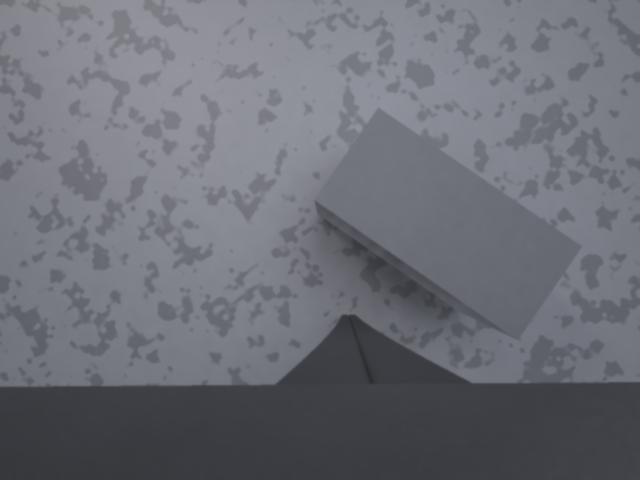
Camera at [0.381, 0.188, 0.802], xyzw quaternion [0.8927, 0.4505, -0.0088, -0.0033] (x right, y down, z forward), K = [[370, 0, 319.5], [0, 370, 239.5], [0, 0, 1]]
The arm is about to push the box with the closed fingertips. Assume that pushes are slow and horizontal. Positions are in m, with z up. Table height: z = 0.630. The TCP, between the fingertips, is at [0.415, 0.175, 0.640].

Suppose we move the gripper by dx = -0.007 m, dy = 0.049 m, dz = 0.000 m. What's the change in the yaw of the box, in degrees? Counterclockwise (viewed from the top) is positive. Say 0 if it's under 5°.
31
